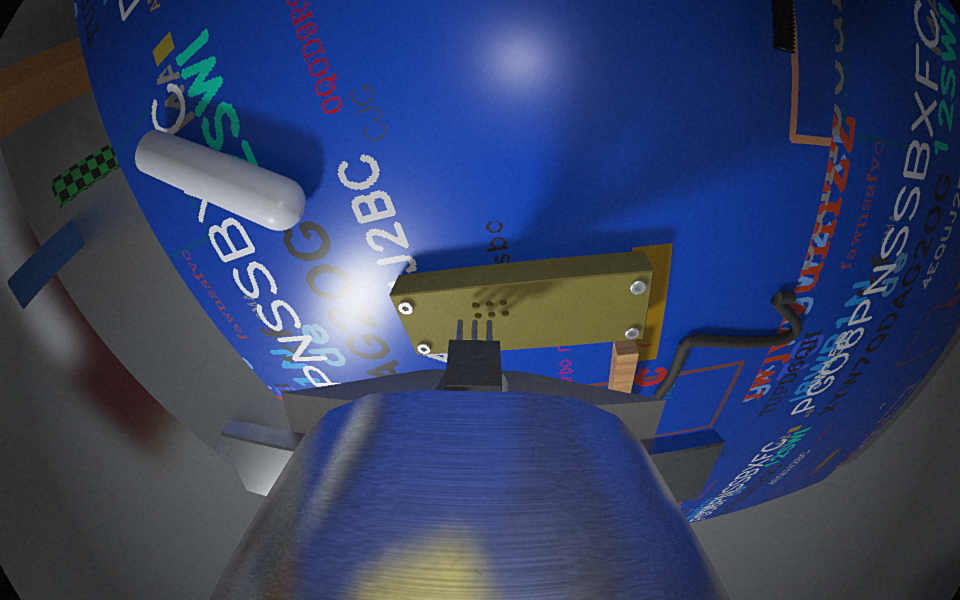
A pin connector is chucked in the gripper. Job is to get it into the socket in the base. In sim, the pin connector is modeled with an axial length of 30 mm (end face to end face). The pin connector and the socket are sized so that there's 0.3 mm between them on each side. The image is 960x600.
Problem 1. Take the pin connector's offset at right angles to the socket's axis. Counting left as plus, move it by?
-4.8 mm
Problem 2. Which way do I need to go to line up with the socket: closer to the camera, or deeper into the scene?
Closer to the camera.
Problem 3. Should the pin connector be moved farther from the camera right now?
No
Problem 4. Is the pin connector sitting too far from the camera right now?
Yes
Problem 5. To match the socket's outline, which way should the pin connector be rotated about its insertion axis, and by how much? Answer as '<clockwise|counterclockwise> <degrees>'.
counterclockwise 13
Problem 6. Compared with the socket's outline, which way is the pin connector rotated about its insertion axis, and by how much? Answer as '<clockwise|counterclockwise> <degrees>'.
clockwise 13
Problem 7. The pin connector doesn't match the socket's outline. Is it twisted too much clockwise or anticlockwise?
clockwise
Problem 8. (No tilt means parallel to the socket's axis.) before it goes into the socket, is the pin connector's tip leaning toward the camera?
no
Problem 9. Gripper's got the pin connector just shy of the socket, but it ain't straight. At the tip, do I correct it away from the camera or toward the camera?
Toward
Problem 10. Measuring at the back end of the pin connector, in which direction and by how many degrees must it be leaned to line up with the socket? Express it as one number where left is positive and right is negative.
+6°
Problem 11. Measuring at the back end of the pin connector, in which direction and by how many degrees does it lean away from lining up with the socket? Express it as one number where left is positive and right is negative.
-6°
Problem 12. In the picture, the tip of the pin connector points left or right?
left
